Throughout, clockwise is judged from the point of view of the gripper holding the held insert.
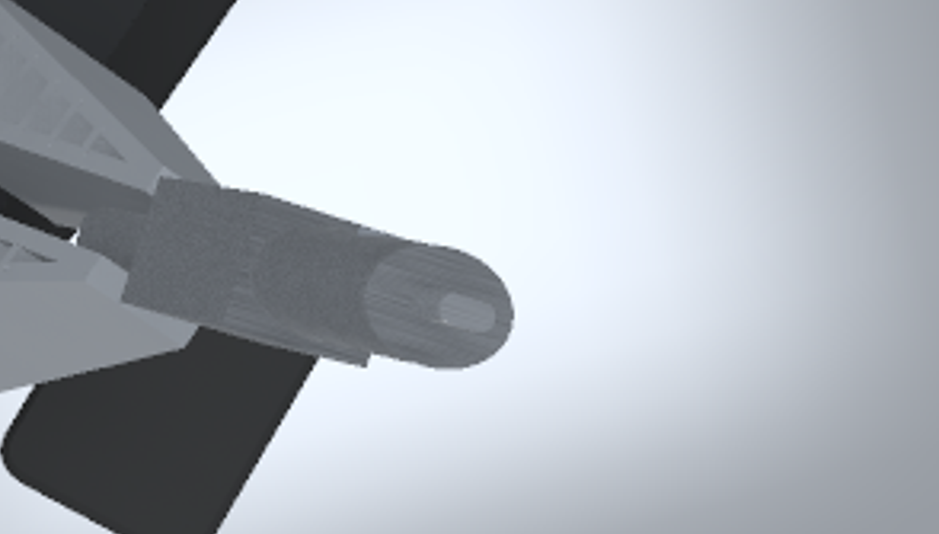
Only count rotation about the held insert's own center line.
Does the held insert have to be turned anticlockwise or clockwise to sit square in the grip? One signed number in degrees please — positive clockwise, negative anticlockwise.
-17
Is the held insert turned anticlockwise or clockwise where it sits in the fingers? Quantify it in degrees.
17° clockwise
